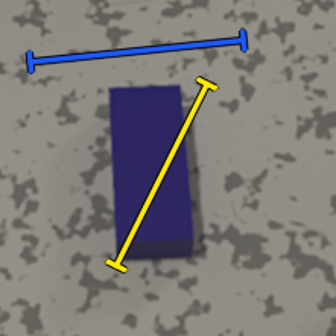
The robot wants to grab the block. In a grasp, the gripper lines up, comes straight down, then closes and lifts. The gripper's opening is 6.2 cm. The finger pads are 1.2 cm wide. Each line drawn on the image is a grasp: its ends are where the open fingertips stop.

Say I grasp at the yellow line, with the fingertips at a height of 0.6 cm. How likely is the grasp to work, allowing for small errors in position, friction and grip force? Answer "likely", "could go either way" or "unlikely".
likely
